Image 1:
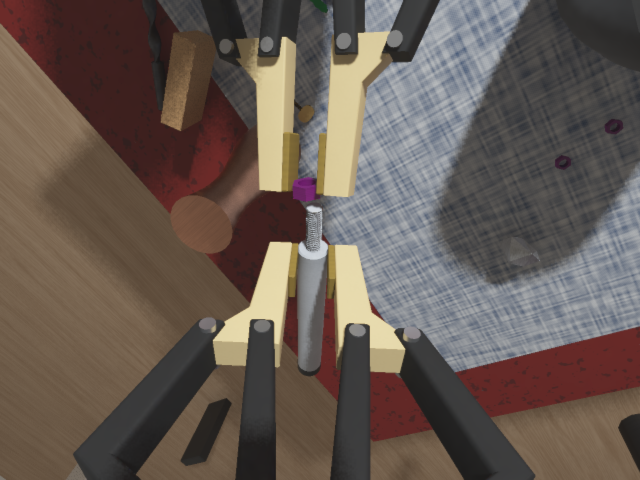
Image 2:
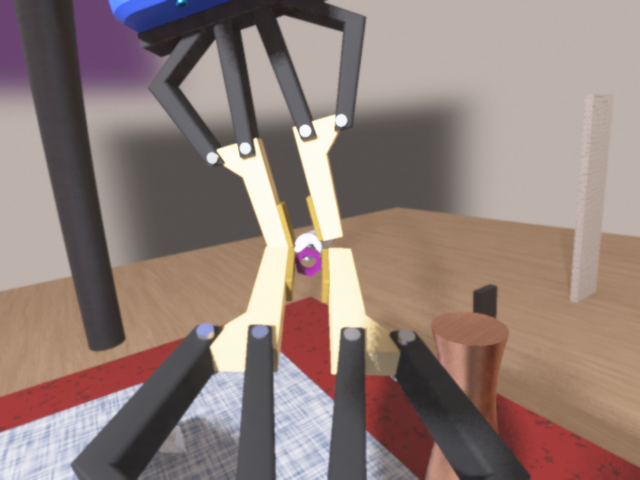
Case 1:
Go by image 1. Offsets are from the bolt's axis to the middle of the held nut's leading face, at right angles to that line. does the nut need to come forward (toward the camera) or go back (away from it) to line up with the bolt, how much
forward, 3.3 mm
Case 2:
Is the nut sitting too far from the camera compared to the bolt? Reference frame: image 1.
Yes
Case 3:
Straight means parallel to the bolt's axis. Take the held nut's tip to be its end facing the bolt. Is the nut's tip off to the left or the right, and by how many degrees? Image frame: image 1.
The right, 5°
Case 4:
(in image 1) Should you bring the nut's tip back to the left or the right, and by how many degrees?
The left, 5°
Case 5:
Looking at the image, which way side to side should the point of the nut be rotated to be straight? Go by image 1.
Left
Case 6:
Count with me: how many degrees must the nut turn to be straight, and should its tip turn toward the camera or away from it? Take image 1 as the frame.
12 degrees, away from the camera.
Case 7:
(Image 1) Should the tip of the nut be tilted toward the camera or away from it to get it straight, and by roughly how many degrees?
Away from the camera, 12°
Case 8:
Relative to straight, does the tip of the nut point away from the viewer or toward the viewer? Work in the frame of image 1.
toward
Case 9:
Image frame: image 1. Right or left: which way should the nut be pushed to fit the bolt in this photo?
It should be pushed to the right.
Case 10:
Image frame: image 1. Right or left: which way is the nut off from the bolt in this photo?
It's off to the left.
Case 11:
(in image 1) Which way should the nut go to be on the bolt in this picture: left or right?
right
